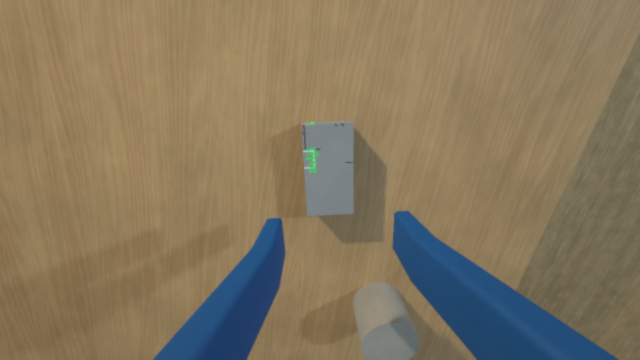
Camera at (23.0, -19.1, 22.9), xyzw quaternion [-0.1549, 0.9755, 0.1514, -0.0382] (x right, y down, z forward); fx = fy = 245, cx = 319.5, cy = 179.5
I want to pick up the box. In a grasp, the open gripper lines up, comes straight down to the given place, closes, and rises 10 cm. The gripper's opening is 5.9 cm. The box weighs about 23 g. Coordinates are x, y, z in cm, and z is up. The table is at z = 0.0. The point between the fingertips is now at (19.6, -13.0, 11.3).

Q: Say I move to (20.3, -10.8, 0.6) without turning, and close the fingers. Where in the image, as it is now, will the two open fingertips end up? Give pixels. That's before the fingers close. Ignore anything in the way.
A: (283, 196) and (343, 192)

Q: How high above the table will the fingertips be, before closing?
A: 0.6 cm

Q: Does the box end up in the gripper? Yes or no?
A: No

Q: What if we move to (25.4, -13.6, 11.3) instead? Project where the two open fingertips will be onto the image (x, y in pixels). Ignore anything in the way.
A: (176, 197) and (294, 190)

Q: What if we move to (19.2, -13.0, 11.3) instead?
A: (291, 238) and (400, 232)
